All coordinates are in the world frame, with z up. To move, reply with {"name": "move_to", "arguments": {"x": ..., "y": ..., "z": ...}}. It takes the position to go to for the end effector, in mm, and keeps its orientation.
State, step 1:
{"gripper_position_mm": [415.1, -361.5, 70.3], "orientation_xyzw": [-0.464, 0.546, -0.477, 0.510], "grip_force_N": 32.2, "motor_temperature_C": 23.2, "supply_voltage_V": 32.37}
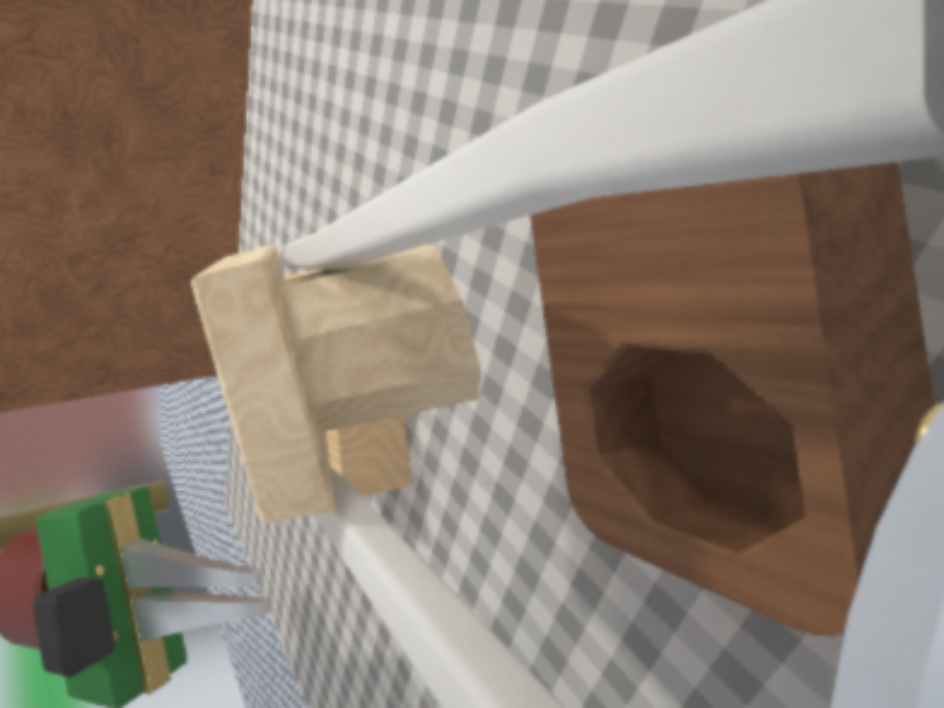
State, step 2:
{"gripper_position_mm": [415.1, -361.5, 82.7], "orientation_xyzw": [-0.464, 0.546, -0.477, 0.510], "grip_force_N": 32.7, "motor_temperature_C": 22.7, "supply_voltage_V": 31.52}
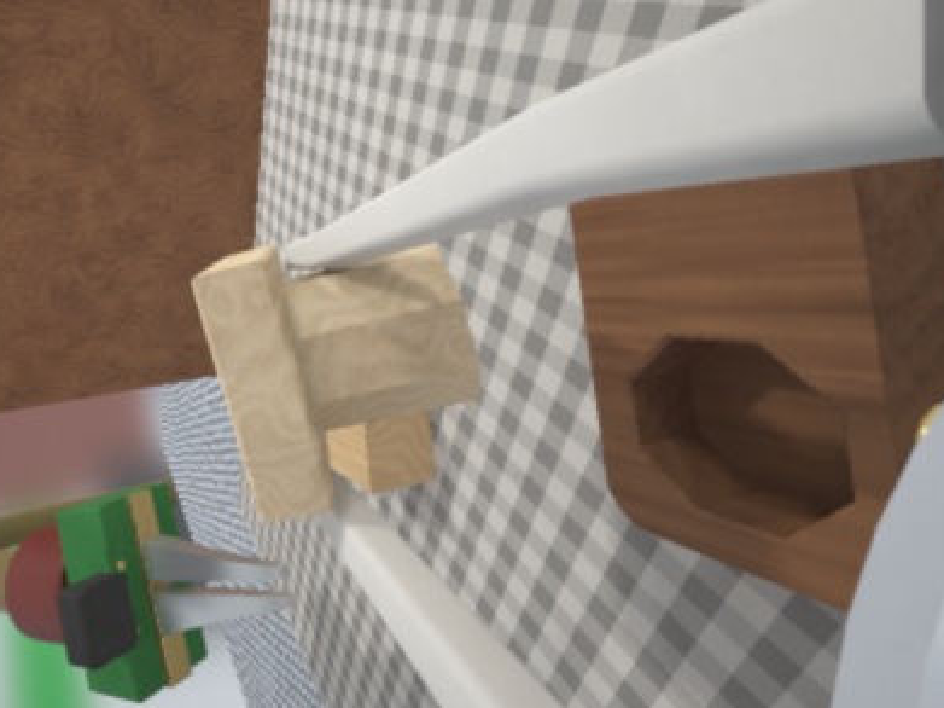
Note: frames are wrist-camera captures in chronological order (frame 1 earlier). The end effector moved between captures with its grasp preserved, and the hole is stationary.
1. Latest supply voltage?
31.52 V
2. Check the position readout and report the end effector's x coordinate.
415.1
